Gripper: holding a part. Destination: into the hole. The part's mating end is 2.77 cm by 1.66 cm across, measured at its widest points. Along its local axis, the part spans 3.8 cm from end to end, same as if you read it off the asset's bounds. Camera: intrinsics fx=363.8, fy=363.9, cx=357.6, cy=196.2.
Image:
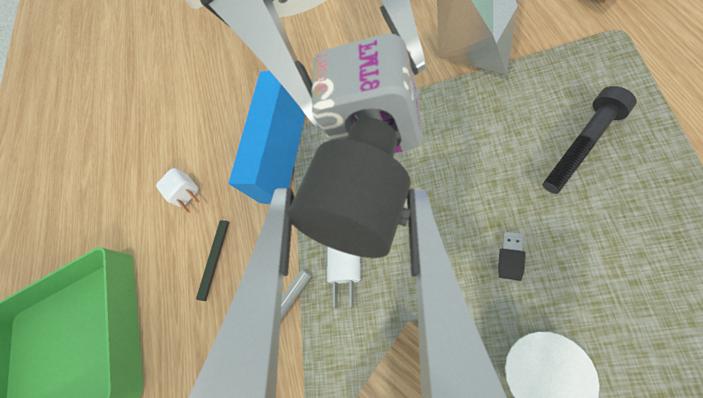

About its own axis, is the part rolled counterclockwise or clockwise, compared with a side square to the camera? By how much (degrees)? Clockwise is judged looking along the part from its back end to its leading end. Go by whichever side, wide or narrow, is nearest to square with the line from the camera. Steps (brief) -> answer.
Across its leading end, its midline runs from [353, 134] to [395, 147]
Square to the camera, that would run from [353, 132] to [394, 148]
So it's rolled about 8° counterclockwise
=> Counterclockwise, 8°
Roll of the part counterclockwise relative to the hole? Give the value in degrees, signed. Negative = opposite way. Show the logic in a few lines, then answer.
Across its leading end, its midline runs from [353, 134] to [395, 147]
Matched to the hole, that would run from [354, 138] to [394, 143]
So it's rolled about 18° clockwise
=> -18
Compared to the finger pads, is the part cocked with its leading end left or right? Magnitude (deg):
Right, 19°
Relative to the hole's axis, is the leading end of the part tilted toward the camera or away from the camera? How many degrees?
Away, 2°
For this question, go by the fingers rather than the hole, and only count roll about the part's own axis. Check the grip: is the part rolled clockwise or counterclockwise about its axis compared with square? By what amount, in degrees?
0°
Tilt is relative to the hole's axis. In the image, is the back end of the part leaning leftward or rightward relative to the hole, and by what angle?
Leftward, 20°
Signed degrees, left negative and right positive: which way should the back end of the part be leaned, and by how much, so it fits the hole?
+20°
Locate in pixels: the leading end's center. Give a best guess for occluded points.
[374, 140]
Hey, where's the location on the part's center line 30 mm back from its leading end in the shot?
[346, 213]
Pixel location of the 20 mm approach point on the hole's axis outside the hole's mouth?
[376, 181]
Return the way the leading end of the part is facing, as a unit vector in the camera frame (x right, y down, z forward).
[0.33, -0.86, 0.40]
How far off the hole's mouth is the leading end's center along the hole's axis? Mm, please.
3.6 mm
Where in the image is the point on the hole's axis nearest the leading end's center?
[374, 141]
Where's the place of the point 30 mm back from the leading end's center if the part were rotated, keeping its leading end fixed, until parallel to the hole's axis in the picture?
[377, 218]
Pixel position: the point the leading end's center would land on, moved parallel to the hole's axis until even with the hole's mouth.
[373, 132]
